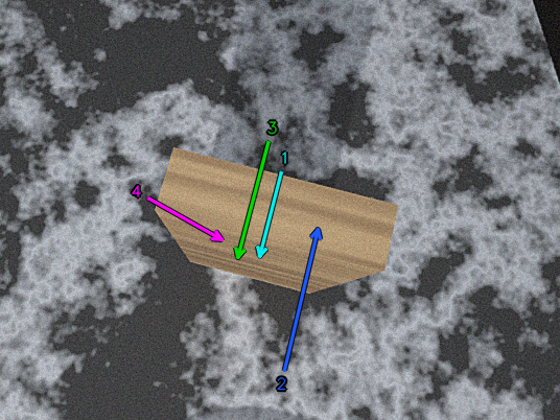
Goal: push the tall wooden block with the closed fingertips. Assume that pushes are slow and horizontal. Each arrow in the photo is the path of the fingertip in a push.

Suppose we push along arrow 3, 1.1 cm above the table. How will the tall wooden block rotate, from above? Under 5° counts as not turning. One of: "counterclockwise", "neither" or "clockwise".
counterclockwise

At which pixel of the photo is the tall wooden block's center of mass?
(261, 242)
